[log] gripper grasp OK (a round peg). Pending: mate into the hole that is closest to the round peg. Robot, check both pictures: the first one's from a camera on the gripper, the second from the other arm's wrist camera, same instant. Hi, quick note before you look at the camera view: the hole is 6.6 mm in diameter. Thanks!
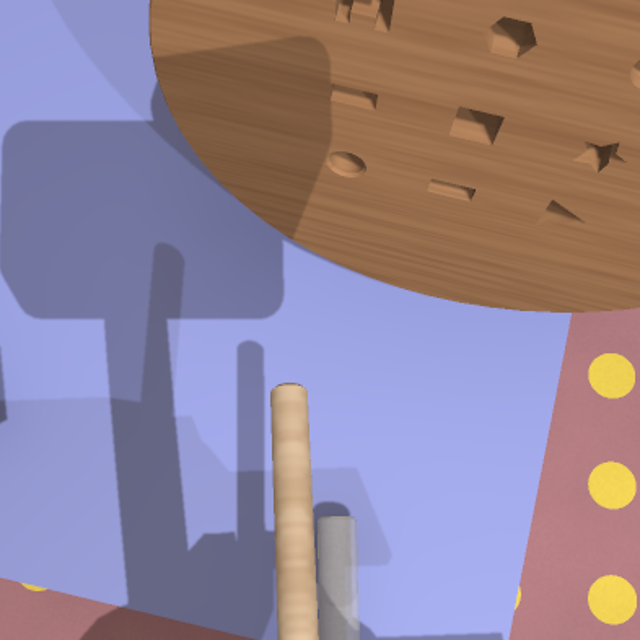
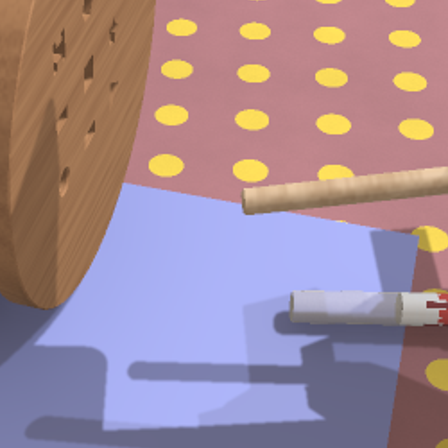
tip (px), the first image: (288, 388)
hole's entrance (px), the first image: (346, 164)
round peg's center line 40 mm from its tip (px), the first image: (297, 623)
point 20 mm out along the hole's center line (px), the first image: (318, 263)
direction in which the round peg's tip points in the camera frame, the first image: [-0.04, -0.96, 0.27]
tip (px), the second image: (241, 202)
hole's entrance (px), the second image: (64, 181)
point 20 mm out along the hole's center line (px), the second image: (140, 197)
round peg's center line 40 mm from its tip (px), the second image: (412, 184)
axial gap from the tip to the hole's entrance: 45 mm
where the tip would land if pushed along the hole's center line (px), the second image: (65, 167)
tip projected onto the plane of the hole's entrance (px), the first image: (353, 154)

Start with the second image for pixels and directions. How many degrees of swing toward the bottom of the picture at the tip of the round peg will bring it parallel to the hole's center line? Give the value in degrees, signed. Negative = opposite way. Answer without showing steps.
-17

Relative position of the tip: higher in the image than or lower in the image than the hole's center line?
higher

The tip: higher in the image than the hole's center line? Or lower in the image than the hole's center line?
higher

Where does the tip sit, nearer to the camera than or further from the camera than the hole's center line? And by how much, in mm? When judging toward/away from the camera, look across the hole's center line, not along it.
nearer, 2 mm

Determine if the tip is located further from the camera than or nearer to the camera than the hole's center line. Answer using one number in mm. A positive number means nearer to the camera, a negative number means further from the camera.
+2

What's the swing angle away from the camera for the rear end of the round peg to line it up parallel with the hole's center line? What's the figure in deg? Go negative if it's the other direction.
-8

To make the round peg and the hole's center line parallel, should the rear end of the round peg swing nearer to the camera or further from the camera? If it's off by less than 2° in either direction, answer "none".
nearer
